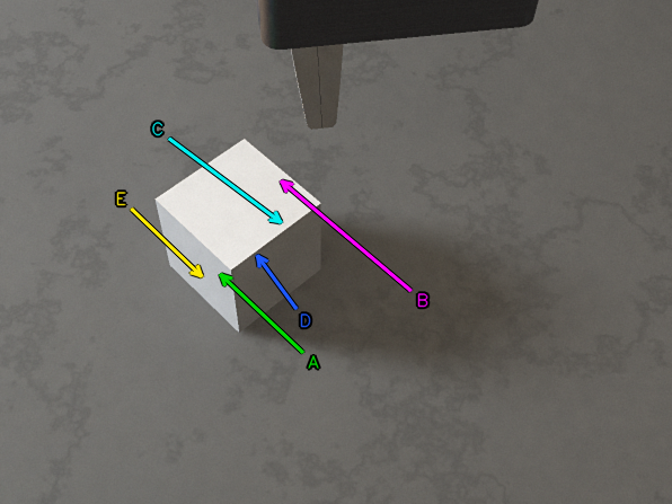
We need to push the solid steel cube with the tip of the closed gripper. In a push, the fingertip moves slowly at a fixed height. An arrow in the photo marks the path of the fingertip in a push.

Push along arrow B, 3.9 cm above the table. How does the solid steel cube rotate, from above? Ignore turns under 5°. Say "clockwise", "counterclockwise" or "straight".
counterclockwise
